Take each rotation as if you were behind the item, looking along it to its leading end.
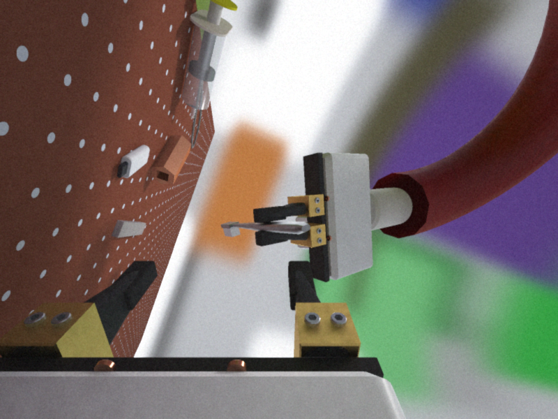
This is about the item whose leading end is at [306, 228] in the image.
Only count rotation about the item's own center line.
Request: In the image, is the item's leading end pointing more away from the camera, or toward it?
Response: Toward
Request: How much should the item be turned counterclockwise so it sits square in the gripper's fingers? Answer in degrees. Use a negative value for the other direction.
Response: 9
